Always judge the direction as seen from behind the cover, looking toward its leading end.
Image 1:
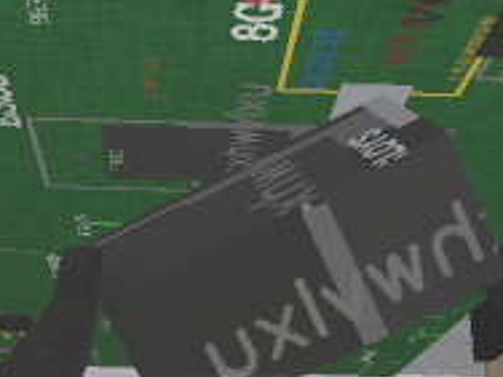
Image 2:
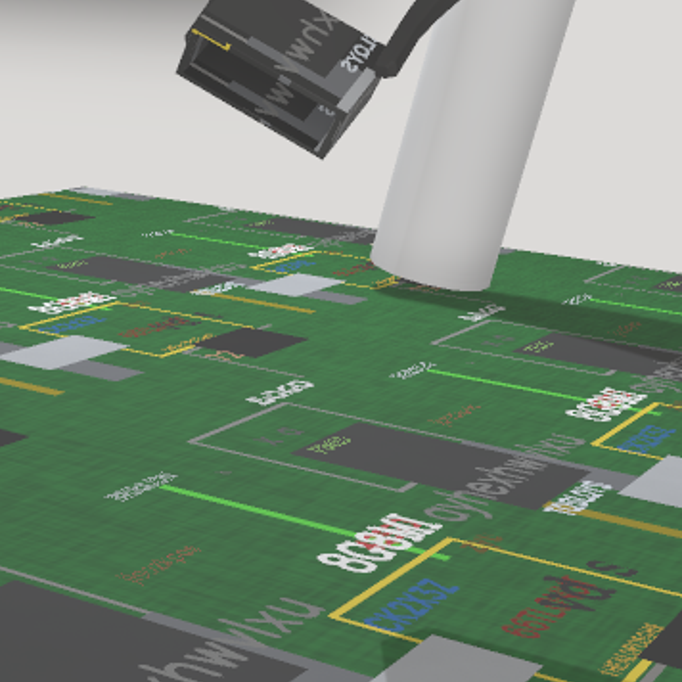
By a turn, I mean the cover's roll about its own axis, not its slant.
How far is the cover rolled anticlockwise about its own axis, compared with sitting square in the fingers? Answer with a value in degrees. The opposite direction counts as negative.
+26

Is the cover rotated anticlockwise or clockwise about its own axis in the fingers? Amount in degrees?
Anticlockwise, 26 degrees
